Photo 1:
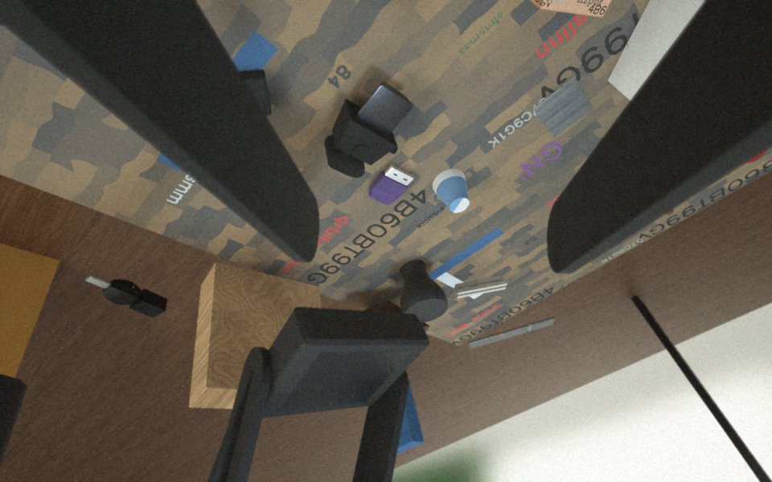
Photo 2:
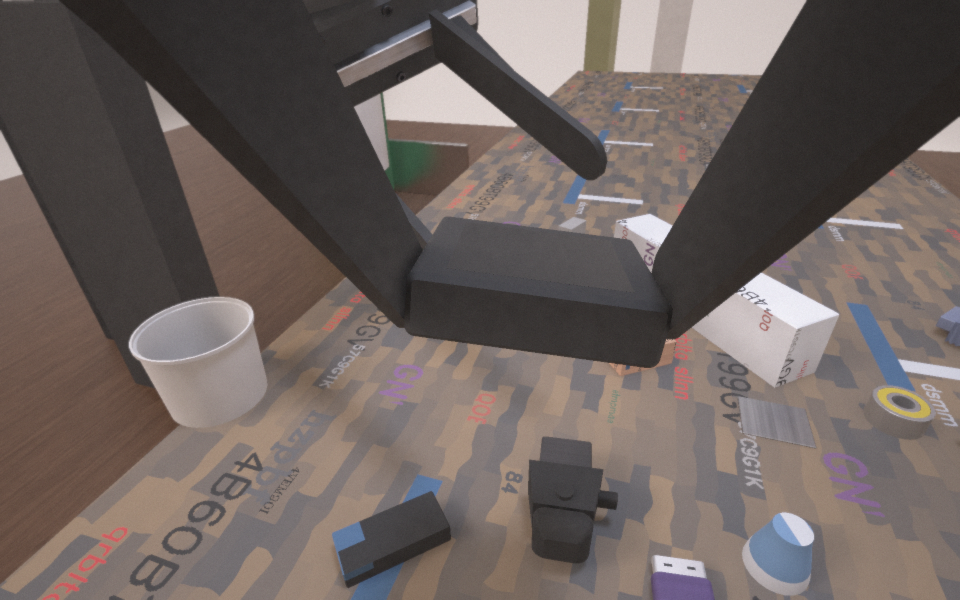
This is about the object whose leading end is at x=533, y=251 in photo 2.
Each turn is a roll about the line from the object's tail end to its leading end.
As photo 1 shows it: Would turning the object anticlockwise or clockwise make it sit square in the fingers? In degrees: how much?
clockwise, 7 deg

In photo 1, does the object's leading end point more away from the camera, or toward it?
toward

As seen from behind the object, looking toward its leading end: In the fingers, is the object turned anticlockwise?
no
